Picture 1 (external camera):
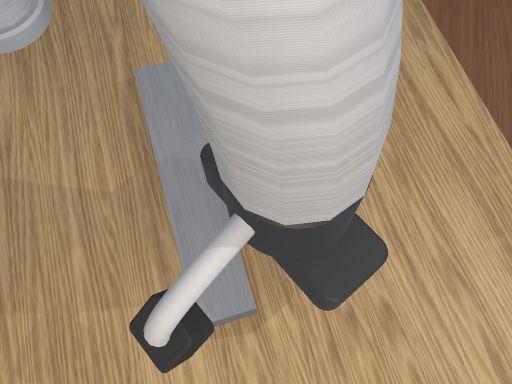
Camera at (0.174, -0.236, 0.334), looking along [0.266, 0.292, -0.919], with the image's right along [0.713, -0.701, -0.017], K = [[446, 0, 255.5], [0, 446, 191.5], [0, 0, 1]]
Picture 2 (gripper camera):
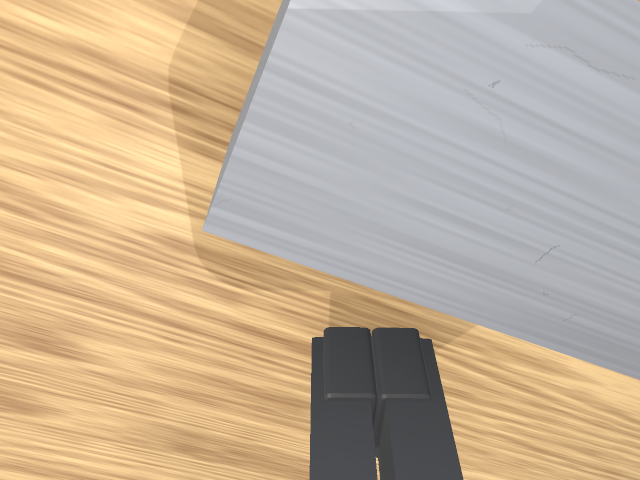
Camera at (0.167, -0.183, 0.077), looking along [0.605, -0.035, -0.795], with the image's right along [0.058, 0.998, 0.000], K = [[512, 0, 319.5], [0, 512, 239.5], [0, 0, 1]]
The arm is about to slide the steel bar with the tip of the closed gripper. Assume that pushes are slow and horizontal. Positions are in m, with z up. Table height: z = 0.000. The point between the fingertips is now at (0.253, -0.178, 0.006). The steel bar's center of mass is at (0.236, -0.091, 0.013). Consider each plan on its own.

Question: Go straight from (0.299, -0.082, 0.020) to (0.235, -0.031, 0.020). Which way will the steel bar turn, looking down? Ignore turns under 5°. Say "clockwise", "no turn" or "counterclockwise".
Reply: counterclockwise

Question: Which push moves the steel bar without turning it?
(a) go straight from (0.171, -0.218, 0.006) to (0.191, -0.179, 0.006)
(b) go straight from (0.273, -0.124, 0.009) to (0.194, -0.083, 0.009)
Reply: (a)

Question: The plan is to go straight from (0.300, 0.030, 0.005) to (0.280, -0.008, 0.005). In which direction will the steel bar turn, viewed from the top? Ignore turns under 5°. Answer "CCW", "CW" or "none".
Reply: none
